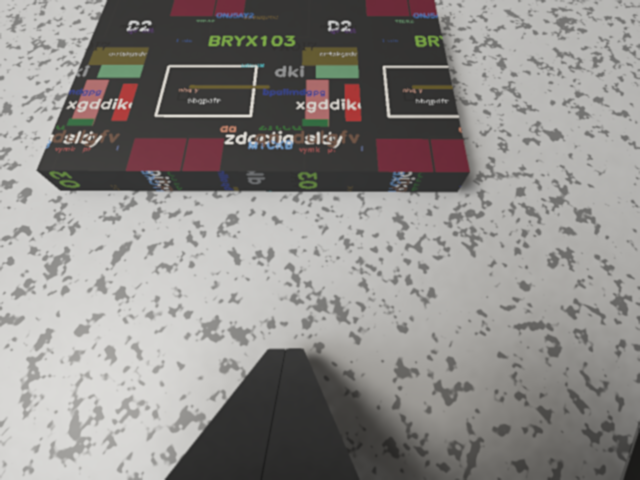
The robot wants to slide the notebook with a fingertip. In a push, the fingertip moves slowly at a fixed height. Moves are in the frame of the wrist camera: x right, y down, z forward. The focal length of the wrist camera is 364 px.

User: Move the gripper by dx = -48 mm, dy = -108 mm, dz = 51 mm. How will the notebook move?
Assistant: It slides, and turns clockwise by about 35° (seen from above).

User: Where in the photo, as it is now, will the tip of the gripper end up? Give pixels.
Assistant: (185, 64)

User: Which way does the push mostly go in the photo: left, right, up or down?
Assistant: up
